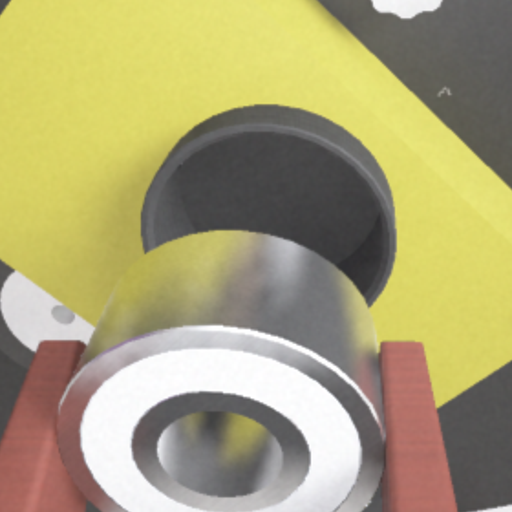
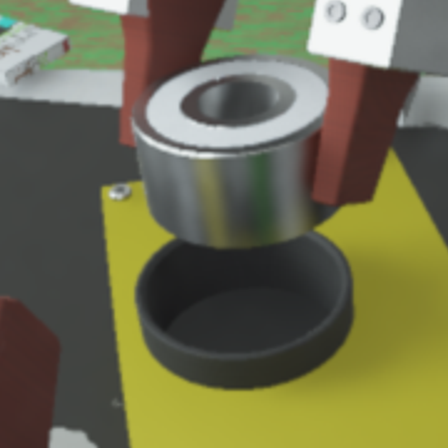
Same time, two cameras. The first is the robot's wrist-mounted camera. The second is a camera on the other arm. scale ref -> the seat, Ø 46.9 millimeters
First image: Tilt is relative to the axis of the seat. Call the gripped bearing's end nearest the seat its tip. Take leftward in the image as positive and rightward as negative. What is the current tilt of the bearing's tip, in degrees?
2.9°

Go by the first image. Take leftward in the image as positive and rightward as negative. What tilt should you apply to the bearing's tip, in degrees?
-2.9°

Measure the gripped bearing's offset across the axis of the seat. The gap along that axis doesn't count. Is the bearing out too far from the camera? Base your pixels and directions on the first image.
Yes

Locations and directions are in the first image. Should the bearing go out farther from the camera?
No
